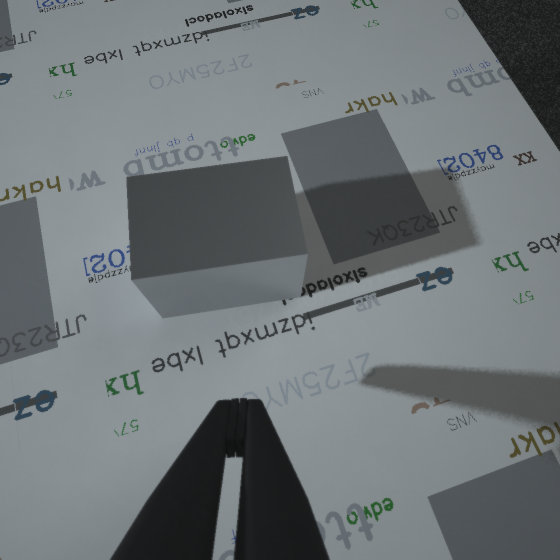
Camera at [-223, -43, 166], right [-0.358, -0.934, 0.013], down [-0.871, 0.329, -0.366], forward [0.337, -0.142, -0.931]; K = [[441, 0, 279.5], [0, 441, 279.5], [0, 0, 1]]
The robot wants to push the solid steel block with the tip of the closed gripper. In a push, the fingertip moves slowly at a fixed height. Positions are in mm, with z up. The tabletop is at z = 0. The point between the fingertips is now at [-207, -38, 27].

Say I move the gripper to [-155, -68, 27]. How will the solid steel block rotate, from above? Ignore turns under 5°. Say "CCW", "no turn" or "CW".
CCW
